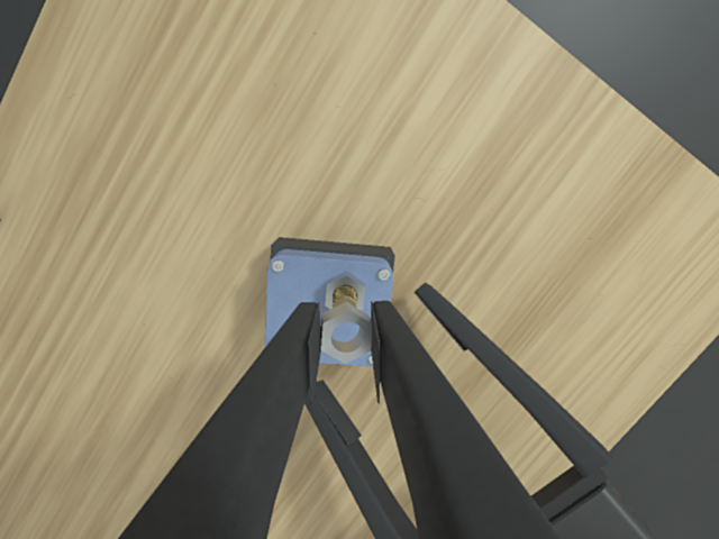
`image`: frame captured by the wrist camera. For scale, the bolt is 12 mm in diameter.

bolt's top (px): [344, 308]
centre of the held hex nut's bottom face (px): [344, 327]
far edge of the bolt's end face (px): [344, 320]
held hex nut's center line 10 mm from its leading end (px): [347, 337]
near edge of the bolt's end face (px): [345, 296]
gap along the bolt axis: 23.3 mm
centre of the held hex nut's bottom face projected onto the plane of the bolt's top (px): [344, 308]

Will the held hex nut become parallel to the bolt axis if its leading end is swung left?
no
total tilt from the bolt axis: 8°
